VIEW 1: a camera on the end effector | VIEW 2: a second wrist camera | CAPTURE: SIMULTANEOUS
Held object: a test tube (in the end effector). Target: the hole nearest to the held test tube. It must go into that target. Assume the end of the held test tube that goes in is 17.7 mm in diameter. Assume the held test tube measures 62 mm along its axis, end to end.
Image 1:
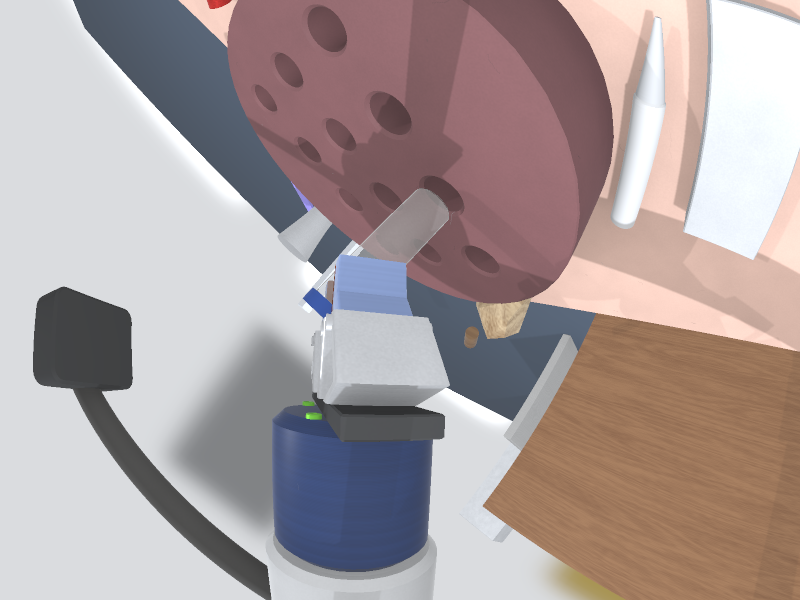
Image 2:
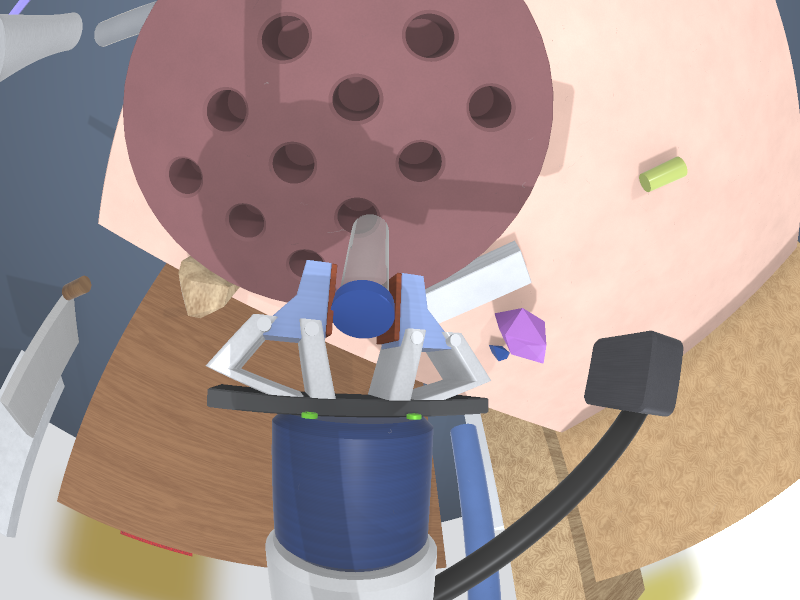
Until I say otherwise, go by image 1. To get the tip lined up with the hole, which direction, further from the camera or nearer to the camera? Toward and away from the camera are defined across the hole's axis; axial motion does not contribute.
further
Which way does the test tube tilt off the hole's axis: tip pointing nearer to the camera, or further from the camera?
nearer
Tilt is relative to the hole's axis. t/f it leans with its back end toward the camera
false
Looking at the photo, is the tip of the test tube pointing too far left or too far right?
It's pointing too far right.
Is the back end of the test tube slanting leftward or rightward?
It slants leftward.
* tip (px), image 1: (433, 204)
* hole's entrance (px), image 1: (441, 196)
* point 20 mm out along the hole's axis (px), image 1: (414, 227)
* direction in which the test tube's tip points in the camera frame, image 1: [0.66, -0.73, 0.20]
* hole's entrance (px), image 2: (357, 218)
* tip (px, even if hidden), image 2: (370, 230)
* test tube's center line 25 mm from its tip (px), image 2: (367, 256)
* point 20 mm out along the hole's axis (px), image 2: (355, 239)
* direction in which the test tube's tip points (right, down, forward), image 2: [-0.03, -0.62, 0.78]
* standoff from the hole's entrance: 10 mm
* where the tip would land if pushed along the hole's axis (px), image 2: (370, 220)
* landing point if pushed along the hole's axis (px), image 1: (445, 189)
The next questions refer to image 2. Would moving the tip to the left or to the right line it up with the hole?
left
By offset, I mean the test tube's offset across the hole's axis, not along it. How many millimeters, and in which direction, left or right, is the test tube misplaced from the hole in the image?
7 mm, right
